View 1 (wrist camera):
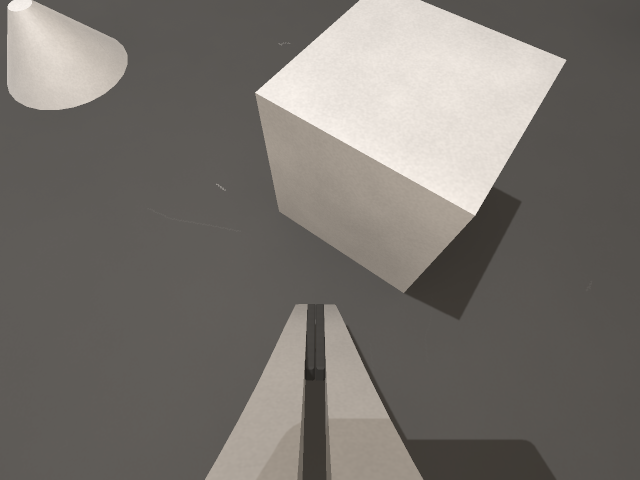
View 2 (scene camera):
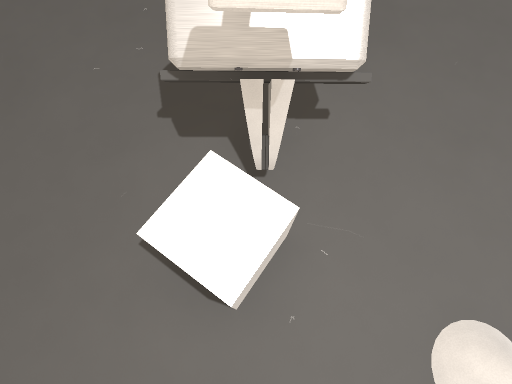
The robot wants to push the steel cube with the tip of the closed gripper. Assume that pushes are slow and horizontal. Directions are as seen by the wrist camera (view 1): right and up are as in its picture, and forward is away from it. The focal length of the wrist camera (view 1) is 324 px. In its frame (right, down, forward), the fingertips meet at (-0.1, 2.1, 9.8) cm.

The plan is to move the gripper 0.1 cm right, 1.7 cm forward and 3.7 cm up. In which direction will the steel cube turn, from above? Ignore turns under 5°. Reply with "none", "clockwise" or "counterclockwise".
clockwise
